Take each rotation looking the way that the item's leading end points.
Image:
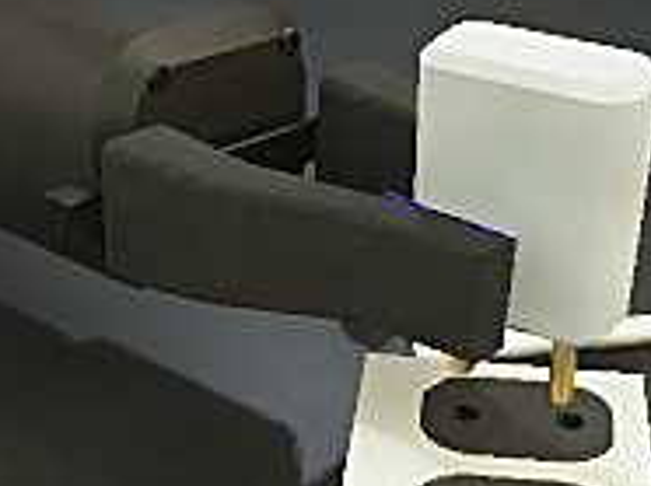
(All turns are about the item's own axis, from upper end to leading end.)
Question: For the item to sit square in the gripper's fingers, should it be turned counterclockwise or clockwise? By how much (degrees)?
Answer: Clockwise, 10°
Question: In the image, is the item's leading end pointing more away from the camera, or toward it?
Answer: Away
